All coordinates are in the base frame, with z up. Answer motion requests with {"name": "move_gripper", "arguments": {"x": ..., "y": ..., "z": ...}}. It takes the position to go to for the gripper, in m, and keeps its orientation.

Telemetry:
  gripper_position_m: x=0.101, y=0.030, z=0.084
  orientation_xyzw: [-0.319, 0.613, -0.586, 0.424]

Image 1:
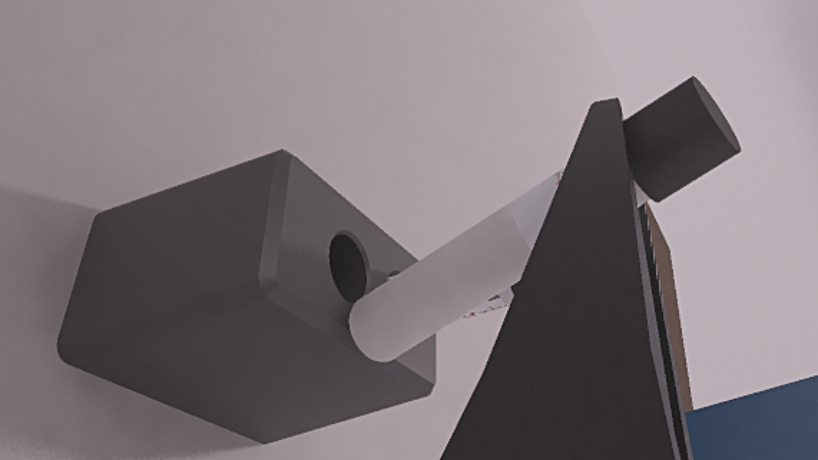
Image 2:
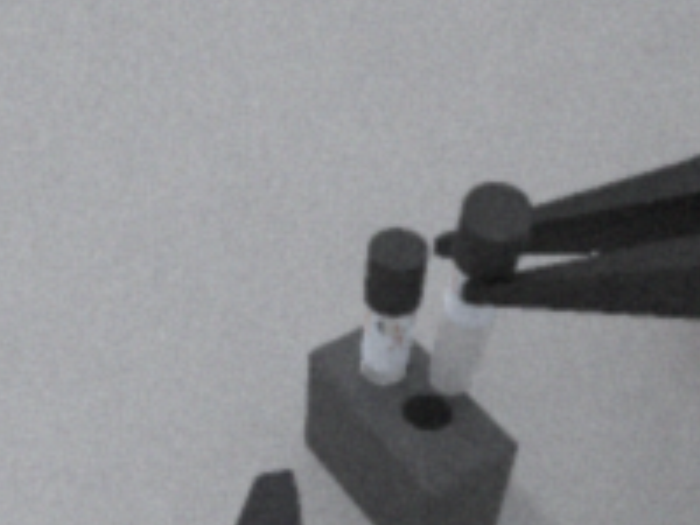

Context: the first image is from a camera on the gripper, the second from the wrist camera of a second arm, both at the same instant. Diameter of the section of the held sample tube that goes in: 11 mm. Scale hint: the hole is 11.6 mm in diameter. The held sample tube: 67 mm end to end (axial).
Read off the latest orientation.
[-0.319, 0.613, -0.586, 0.424]
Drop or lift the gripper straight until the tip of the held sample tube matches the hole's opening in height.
{"name": "move_gripper", "arguments": {"x": 0.101, "y": 0.030, "z": 0.082}}
